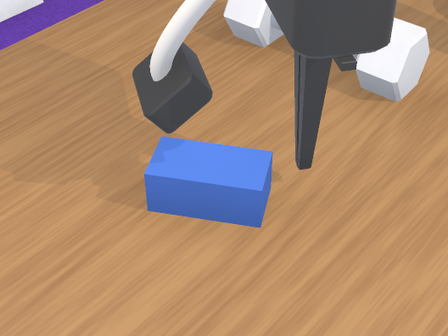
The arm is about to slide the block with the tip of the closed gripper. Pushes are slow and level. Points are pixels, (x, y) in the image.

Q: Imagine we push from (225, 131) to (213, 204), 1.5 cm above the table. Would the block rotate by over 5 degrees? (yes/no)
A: yes
